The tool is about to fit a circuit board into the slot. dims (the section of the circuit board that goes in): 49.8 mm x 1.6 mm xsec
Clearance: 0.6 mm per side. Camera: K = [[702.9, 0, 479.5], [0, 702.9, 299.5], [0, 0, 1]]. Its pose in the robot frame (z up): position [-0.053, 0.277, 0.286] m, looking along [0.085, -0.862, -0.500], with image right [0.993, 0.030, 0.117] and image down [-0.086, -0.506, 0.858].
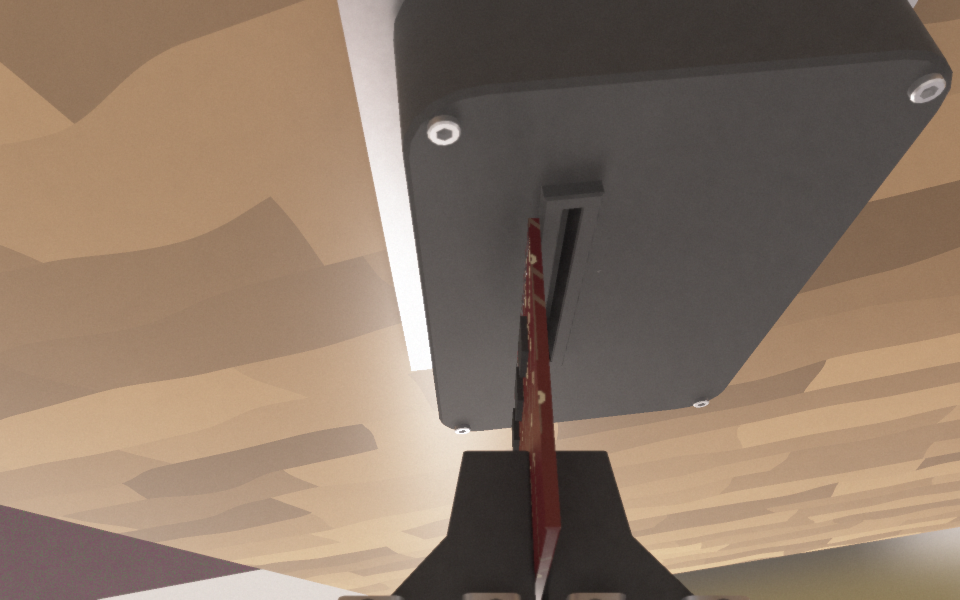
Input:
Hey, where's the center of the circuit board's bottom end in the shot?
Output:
[524, 318]
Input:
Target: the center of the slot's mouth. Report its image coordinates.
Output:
[555, 299]
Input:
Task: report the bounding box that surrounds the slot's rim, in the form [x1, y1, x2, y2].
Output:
[537, 208, 582, 363]
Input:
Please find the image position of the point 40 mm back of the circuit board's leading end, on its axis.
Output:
[536, 556]
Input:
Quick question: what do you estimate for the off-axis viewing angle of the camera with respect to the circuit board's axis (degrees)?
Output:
54.5°
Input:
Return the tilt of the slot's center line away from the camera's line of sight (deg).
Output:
61.0°
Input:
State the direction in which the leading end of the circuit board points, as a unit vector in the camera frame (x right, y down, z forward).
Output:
[0.00, -0.80, 0.60]
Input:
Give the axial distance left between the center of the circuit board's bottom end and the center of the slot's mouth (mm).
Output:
3.1 mm
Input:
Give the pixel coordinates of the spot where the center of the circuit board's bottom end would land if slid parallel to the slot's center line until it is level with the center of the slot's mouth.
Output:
[522, 302]
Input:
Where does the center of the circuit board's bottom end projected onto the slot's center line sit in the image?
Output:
[558, 315]
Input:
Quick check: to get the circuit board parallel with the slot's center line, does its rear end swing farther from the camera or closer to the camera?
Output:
farther
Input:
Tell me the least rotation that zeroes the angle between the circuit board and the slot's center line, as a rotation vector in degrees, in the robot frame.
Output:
[7, 7, 0]
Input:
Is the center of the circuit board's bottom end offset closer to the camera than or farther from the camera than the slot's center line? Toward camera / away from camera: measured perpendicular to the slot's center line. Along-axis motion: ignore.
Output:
closer
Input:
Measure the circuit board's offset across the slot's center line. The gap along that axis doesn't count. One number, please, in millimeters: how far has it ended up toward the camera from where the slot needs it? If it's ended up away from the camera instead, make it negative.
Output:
+1.1 mm
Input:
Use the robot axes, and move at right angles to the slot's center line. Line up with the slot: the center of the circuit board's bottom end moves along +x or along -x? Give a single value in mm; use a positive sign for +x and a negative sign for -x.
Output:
5.9
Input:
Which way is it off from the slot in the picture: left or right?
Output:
Left
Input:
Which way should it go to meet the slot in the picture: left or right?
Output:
Right
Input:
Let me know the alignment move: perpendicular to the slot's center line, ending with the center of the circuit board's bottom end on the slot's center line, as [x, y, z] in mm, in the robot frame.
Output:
[5.9, 0.1, 0.0]
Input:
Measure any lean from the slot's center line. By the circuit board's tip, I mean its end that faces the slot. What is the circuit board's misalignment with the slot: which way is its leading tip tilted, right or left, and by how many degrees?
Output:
Right, 5.5 degrees
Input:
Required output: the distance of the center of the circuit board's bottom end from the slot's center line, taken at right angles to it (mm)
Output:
5.9 mm
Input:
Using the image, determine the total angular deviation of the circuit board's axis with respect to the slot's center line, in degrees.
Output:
9.6°
